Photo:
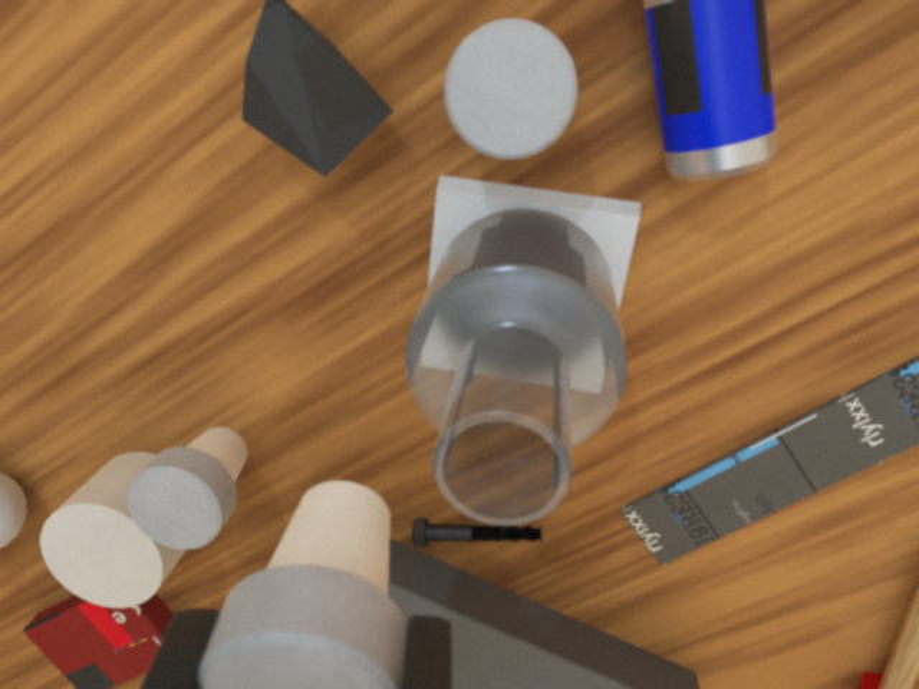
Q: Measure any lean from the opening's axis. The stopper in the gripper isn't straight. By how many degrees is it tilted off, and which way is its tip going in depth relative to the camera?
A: 6°, tip toward the camera
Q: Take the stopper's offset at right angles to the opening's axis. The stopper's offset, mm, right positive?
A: -22.8 mm
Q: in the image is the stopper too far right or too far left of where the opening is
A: too far left
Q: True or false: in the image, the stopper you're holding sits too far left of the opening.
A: True
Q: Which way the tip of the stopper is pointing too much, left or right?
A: It points too much to the left.
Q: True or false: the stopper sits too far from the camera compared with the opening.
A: True
